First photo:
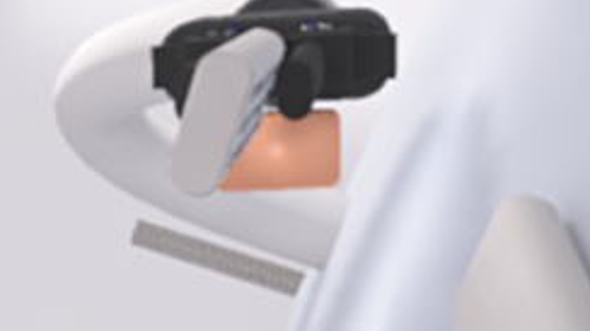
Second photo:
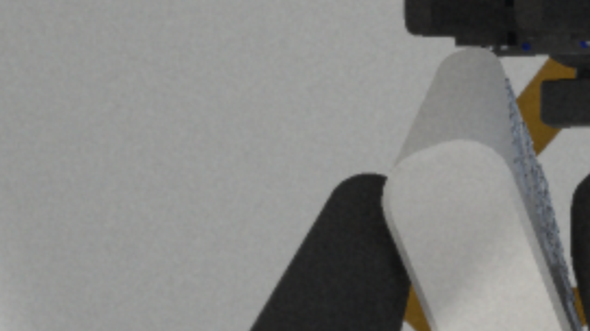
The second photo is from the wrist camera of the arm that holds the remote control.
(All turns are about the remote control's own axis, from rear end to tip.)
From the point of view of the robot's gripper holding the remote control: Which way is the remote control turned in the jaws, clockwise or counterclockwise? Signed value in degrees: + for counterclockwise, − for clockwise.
19
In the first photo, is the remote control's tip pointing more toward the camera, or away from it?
toward
